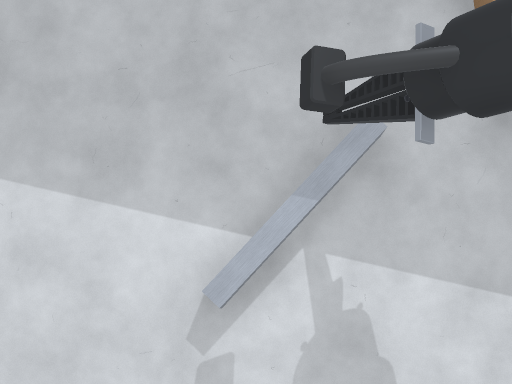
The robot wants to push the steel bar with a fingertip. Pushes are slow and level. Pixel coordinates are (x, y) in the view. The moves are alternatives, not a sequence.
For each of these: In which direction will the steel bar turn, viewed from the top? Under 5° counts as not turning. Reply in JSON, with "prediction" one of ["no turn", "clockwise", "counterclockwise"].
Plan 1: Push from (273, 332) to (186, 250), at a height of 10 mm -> {"prediction": "clockwise"}
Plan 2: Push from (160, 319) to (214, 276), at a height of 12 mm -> {"prediction": "no turn"}
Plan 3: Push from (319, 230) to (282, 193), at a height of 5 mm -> {"prediction": "counterclockwise"}
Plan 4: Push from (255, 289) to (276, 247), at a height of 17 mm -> {"prediction": "no turn"}
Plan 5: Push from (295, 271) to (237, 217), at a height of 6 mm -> {"prediction": "clockwise"}
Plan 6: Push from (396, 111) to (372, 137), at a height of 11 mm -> {"prediction": "no turn"}
